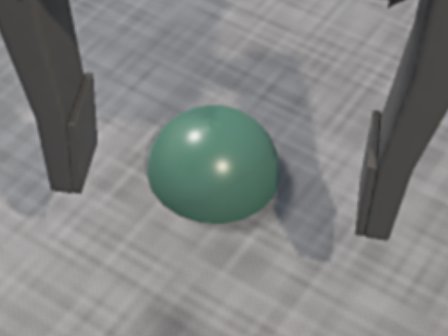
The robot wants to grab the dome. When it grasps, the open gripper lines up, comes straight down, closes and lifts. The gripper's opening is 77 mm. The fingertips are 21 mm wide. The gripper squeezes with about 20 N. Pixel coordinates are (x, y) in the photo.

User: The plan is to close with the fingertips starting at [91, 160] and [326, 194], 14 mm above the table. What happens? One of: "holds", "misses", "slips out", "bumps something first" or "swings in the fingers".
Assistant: slips out
